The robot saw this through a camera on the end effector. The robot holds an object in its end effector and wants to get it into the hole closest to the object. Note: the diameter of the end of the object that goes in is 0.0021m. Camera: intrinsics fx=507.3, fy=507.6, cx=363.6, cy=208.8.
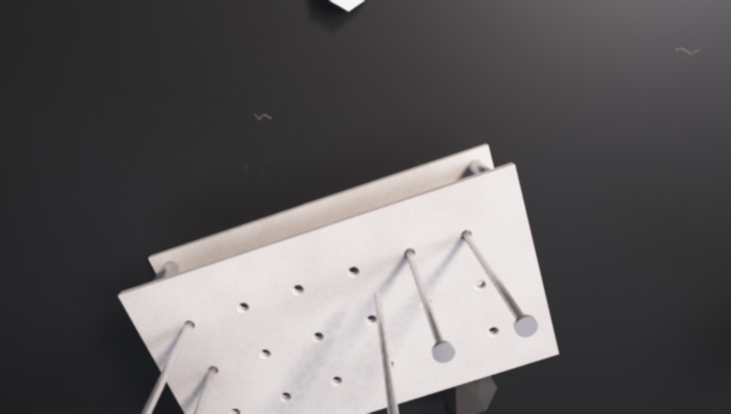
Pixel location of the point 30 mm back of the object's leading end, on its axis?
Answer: (388, 375)
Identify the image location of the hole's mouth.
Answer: (353, 272)
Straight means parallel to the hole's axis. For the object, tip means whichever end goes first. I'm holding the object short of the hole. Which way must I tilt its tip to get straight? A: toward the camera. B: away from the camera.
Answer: B
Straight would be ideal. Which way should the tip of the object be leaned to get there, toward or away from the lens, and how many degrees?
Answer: Away from the lens, 10°
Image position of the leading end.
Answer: (376, 288)
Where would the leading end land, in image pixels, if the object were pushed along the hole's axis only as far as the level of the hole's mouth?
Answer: (373, 269)
